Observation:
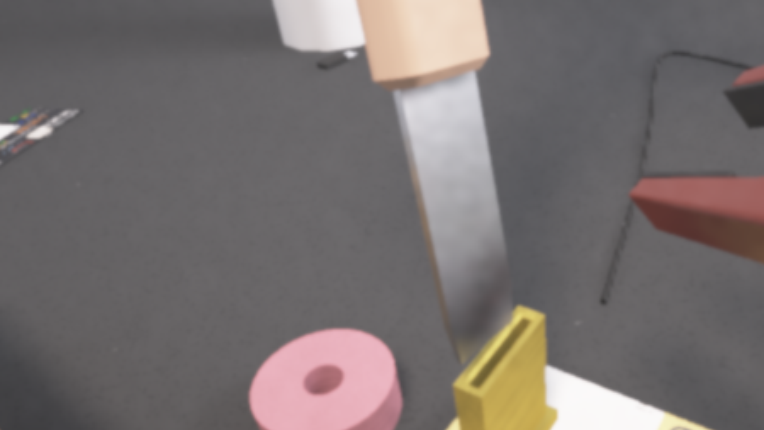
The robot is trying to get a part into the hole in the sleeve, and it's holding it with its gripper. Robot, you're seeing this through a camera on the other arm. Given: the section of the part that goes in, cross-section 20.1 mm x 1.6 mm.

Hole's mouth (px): (501, 348)
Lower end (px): (487, 341)
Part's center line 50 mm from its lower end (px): (436, 80)
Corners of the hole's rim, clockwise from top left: (522, 314), (531, 317), (478, 386), (467, 381)
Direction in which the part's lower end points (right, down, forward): [0.16, 0.93, 0.33]
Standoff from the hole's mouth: 4 mm
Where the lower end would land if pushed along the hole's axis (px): (488, 355)

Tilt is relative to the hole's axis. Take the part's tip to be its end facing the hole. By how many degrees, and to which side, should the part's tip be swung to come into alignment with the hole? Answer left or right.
5 degrees, left

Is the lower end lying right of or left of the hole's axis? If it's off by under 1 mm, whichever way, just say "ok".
Left

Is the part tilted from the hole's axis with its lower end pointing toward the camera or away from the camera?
Toward

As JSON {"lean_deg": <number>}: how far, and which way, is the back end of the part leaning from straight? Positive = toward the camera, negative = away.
{"lean_deg": -17}

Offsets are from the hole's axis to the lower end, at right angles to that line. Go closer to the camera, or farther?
Farther.

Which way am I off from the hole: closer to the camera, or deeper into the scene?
Closer to the camera.
